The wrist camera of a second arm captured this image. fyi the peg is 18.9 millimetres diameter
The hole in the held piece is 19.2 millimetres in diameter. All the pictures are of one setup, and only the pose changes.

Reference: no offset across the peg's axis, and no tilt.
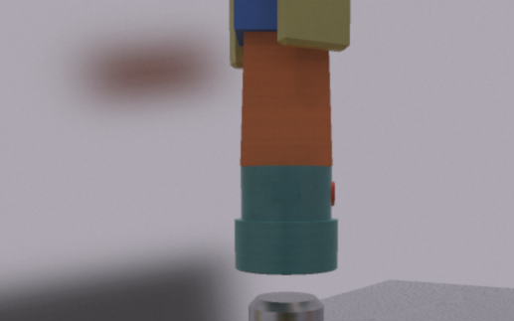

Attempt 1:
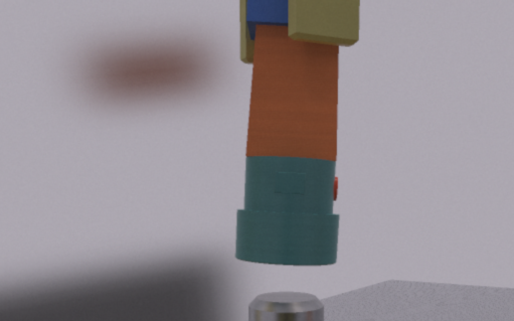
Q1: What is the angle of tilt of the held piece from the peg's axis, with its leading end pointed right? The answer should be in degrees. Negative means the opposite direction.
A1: -3

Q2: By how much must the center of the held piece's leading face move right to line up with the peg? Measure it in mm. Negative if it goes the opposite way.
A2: 0

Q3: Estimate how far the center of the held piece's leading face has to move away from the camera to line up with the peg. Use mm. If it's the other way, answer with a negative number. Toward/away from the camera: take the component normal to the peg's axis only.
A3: -2
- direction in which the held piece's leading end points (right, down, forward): [-0.05, 0.99, 0.16]

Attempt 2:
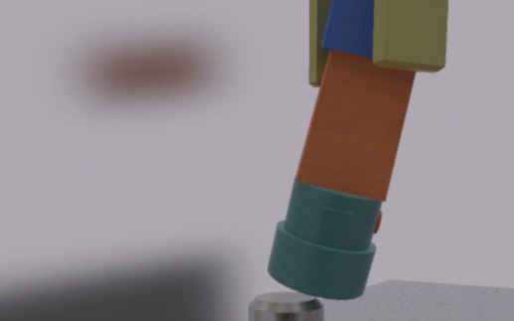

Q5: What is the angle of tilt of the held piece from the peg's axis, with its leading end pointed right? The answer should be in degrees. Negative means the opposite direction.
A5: -13

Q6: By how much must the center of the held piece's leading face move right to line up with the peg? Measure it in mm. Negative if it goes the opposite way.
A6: -7

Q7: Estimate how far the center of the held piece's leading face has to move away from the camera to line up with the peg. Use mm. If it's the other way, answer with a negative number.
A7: -4
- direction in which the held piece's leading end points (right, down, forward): [-0.22, 0.91, 0.35]

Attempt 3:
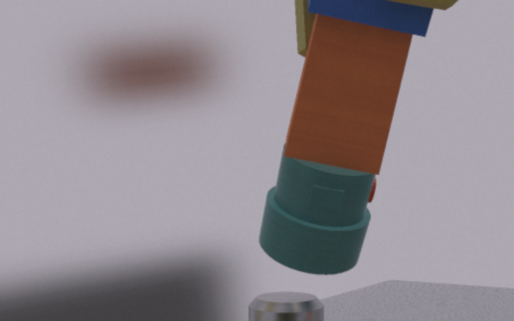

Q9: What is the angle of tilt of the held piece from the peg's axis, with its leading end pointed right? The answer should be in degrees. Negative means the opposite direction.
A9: -11

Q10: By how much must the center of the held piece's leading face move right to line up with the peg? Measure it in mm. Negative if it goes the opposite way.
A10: -6

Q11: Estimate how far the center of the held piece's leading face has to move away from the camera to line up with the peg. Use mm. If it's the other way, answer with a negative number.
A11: -2
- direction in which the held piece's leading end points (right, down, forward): [-0.19, 0.82, 0.55]

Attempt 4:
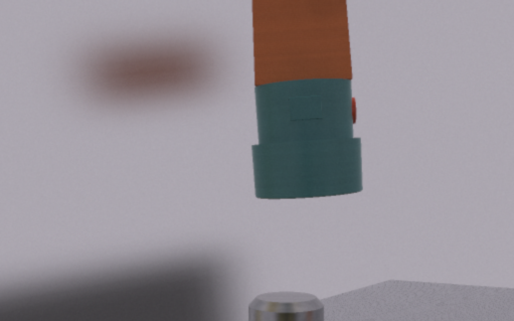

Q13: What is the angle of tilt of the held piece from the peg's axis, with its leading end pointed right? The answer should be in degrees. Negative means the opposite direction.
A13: 4

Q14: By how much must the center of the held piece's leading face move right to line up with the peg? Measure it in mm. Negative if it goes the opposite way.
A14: -5

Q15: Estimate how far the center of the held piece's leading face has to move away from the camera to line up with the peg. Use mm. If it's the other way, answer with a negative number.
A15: 3
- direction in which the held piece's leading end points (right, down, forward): [0.07, 0.97, 0.24]
